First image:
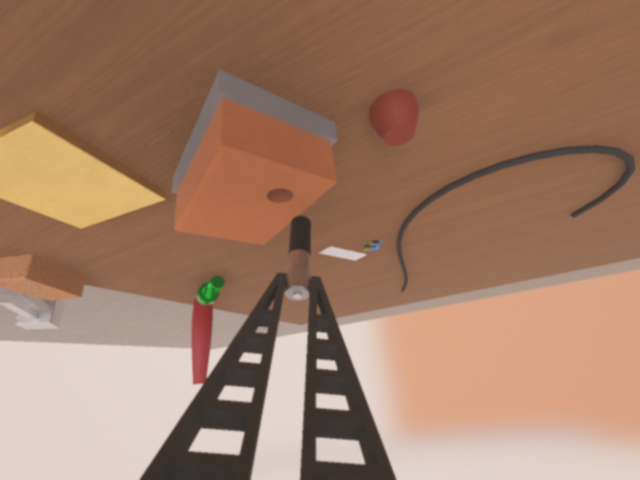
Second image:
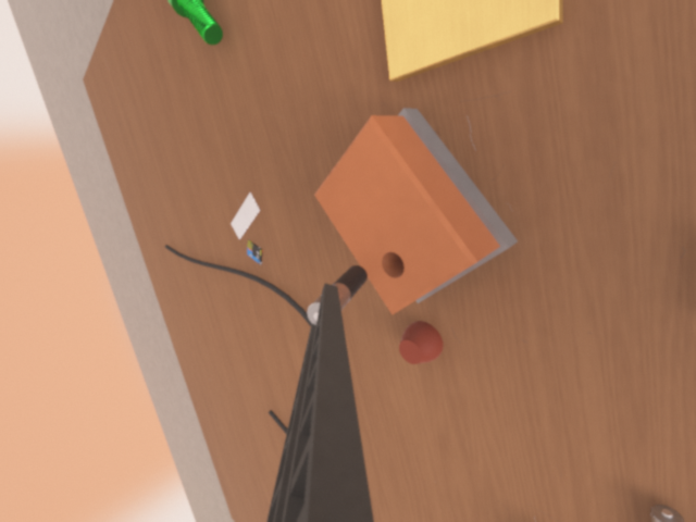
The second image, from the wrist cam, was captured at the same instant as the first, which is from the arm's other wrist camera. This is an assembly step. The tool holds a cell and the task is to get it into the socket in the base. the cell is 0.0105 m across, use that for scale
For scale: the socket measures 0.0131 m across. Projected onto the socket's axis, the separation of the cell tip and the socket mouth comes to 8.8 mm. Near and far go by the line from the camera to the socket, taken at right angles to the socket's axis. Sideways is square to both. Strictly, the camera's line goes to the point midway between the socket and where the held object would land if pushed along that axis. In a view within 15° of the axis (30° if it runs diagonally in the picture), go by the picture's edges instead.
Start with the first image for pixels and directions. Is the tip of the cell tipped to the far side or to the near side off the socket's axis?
far side
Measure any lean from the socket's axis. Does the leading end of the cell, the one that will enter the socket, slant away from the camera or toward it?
away
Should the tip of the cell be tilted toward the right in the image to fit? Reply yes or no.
no
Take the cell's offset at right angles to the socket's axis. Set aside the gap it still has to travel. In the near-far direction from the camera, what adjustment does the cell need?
Move it nearer the camera.
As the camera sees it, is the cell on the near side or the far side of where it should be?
the far side
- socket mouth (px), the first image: (280, 195)
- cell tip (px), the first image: (301, 222)
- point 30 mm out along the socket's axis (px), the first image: (283, 252)
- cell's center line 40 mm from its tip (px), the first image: (297, 286)
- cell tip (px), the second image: (357, 274)
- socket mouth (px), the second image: (392, 265)
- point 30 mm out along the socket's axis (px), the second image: (351, 285)
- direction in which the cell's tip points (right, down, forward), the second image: [0.36, -0.32, 0.88]
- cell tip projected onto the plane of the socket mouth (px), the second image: (368, 269)
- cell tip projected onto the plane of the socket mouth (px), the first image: (299, 207)
